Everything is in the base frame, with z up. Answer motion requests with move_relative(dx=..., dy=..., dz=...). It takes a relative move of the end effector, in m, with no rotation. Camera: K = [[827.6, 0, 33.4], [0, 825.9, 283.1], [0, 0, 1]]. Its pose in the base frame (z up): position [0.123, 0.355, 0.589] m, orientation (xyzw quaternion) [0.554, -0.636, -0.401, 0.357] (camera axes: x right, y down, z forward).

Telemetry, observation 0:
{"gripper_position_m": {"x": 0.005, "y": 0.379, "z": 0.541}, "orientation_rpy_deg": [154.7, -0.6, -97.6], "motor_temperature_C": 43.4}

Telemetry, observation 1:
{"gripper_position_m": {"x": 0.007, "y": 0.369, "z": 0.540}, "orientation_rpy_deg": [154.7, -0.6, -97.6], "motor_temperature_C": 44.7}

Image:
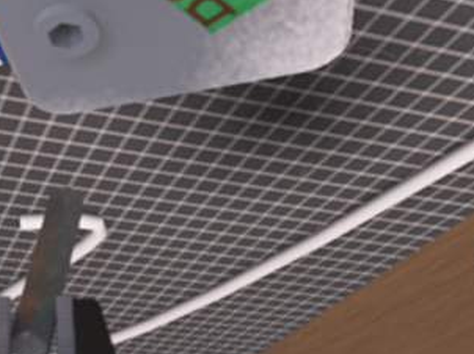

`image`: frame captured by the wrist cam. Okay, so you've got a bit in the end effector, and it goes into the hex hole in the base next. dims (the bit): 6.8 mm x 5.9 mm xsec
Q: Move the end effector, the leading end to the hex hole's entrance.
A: move_relative(dx=0.000, dy=-0.001, dz=-0.037)
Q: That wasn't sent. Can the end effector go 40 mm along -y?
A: move_relative(dx=0.000, dy=-0.040, dz=0.000)
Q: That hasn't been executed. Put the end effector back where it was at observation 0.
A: move_relative(dx=-0.002, dy=0.010, dz=0.001)
